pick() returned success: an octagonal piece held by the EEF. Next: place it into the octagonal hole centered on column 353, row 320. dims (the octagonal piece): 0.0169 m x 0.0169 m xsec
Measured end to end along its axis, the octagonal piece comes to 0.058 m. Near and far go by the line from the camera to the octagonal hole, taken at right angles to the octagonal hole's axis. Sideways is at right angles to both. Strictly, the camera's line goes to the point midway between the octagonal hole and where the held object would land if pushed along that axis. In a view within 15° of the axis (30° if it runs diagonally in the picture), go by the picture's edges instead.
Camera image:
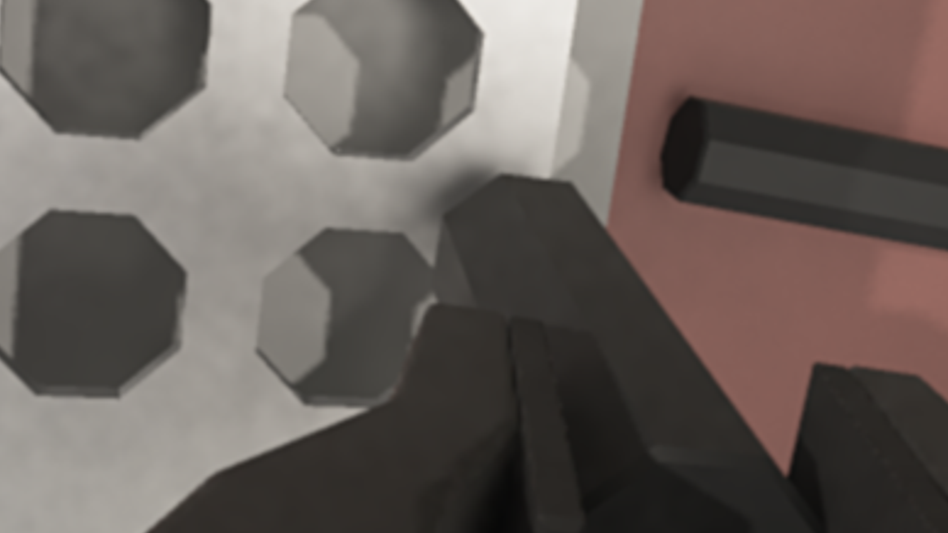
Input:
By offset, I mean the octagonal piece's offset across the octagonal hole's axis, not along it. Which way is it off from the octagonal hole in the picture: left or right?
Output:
Right
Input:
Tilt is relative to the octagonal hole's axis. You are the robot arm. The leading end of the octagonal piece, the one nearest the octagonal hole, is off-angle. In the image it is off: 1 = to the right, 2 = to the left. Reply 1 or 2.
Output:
1
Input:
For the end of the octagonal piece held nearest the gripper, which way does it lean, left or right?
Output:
left
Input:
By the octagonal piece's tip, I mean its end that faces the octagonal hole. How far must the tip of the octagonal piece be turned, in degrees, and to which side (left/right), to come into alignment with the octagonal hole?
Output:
5 degrees, left
